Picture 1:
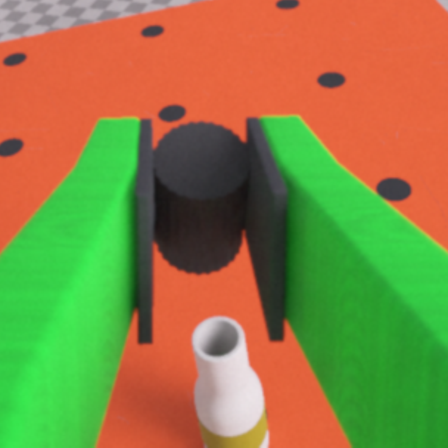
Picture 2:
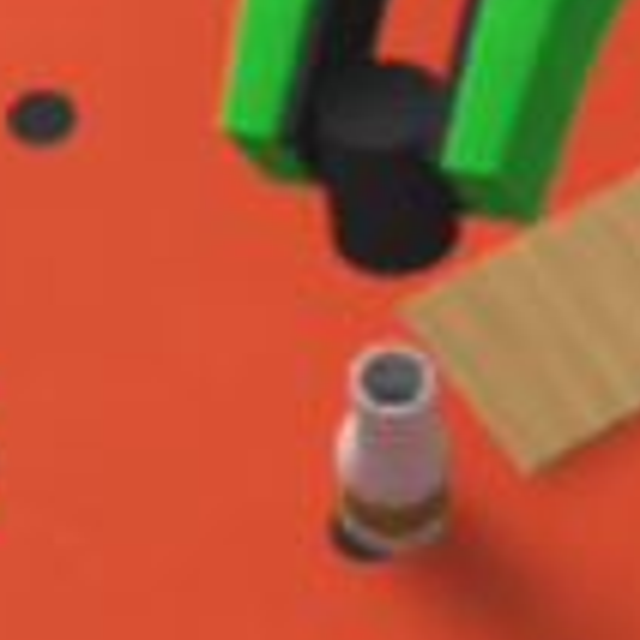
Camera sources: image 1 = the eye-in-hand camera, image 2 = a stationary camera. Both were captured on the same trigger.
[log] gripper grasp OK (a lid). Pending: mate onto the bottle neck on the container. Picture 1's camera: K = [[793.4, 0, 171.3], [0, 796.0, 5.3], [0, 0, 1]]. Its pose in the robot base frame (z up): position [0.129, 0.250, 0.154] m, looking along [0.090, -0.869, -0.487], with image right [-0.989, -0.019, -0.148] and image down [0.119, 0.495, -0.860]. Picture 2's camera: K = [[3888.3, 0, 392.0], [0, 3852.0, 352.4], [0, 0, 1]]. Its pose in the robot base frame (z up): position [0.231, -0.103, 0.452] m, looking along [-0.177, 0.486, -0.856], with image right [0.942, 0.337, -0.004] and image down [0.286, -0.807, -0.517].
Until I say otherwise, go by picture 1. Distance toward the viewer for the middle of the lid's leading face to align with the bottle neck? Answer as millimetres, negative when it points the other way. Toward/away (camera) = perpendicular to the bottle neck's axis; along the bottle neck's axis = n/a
-2.4

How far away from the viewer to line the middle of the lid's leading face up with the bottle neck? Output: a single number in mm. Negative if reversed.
2.4

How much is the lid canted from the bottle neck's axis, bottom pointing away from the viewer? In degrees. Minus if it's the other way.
12

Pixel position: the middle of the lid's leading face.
[198, 234]

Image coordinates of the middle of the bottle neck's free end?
[217, 338]

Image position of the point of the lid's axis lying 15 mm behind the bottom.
[200, 184]

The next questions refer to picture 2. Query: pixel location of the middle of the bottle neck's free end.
[392, 378]

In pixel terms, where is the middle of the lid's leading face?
[396, 232]

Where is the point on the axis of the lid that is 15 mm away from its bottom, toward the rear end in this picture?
[386, 144]

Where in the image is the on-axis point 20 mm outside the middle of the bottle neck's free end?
[392, 298]

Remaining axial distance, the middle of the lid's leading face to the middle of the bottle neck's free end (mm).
31.9 mm

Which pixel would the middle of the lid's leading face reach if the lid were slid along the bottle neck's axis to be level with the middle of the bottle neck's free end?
[397, 363]

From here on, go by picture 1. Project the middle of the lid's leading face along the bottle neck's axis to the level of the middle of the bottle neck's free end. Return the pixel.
[219, 348]
